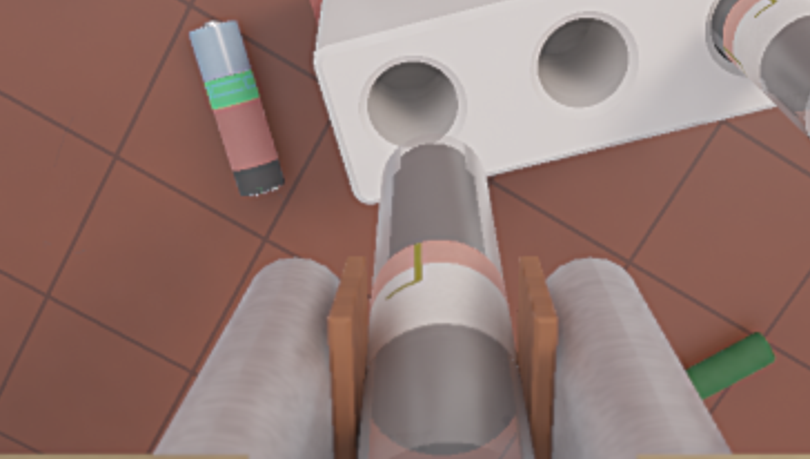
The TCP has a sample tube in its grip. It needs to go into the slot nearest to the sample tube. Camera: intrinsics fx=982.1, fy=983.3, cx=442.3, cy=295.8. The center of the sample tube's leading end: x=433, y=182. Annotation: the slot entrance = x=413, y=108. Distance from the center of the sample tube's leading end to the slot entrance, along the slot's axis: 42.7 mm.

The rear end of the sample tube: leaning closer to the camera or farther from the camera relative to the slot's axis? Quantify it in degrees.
Closer, 3.5°
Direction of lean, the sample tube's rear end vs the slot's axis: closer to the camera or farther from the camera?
Closer
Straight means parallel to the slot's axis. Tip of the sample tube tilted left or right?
Right
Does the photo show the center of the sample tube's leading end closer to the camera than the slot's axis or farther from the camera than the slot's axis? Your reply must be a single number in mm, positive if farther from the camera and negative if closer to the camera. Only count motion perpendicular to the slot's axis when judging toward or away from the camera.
-2.0
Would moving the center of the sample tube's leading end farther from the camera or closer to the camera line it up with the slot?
Farther
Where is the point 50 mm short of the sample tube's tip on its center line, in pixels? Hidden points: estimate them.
x=439, y=319
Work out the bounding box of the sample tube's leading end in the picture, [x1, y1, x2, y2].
[386, 137, 480, 225]
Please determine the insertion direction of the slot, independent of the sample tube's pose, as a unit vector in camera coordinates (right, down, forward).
[-0.07, -0.52, 0.85]
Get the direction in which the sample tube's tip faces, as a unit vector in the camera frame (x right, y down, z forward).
[-0.02, -0.47, 0.88]
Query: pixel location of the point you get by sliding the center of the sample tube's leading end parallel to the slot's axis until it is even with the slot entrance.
x=421, y=98
